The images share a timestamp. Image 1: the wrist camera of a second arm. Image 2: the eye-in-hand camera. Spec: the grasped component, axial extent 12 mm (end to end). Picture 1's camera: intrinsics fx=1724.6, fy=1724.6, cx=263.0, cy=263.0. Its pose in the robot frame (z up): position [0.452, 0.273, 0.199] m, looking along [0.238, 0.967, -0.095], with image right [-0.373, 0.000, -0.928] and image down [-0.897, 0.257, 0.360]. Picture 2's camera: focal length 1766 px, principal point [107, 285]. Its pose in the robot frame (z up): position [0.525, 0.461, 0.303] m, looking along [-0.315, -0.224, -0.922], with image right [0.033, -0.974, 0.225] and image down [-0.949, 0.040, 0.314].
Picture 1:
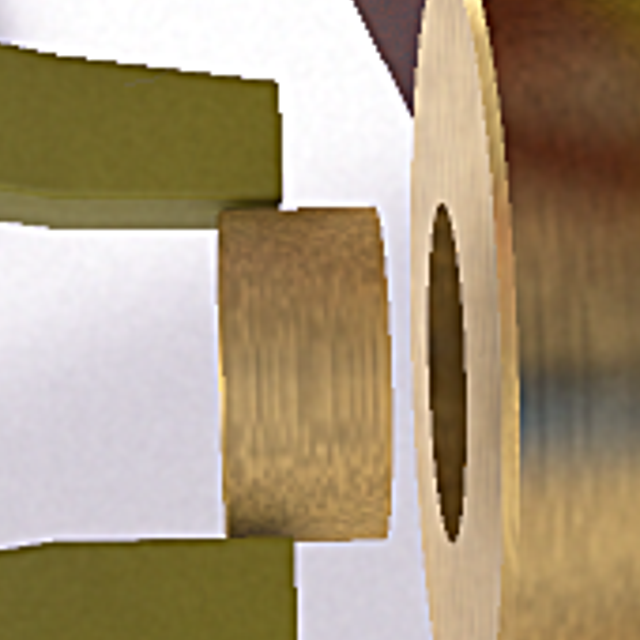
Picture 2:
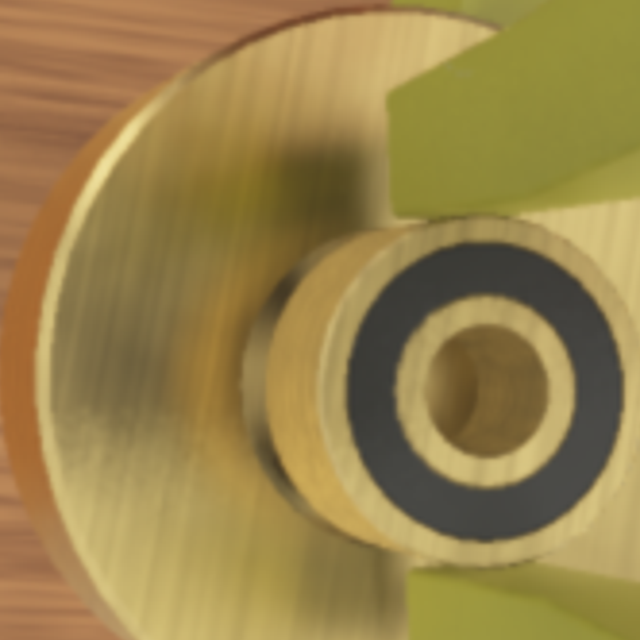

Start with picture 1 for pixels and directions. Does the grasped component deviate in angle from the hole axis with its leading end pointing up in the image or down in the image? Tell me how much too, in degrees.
0°
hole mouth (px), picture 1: [445, 371]
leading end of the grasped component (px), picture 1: [378, 372]
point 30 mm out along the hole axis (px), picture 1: [61, 381]
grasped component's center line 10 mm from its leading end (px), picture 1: [250, 375]
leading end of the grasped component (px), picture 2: [420, 387]
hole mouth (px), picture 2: [395, 387]
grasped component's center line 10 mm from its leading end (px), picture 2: [474, 390]
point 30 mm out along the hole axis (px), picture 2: [569, 396]
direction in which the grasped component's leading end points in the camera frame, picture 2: [-0.22, 0.03, 0.97]
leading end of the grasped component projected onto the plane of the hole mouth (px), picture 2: [395, 386]
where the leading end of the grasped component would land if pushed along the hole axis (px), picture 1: [445, 370]
